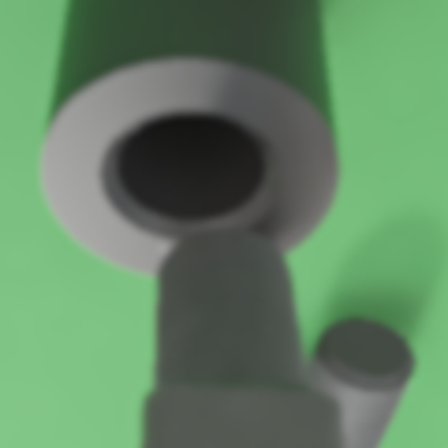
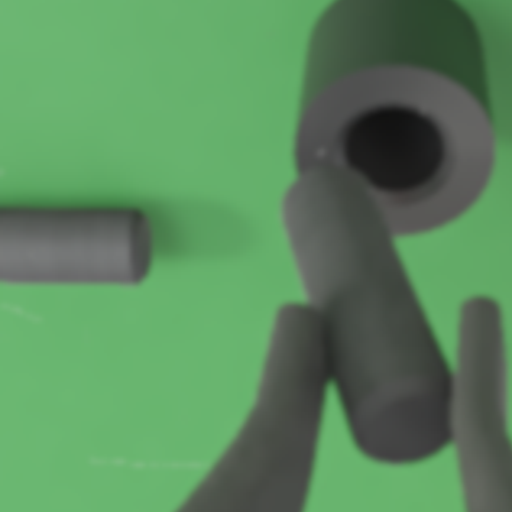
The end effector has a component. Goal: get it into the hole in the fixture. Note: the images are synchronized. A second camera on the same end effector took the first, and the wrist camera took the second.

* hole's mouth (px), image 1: (190, 178)
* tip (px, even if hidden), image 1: (224, 278)
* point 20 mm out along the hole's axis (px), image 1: (188, 322)
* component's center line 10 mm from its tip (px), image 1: (227, 330)
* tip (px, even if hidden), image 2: (325, 200)
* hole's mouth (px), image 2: (394, 155)
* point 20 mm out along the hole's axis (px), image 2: (394, 238)
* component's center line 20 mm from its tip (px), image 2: (354, 281)
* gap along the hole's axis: 3.2 mm
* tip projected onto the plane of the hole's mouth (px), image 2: (326, 188)
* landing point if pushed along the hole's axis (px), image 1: (223, 257)

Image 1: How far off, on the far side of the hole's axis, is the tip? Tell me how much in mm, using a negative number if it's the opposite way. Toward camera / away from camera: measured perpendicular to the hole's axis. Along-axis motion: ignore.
11.1

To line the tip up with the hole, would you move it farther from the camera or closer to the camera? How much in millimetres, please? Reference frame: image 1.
11.1 mm closer

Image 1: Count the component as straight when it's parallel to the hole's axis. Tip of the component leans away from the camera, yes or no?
Yes

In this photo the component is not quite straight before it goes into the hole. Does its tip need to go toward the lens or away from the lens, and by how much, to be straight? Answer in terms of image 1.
Toward the lens, 14°

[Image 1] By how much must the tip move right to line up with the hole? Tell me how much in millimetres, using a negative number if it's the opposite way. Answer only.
-3.3

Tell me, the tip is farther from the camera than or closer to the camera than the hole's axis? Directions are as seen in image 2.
farther

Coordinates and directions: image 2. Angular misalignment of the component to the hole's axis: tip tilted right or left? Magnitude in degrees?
14° left
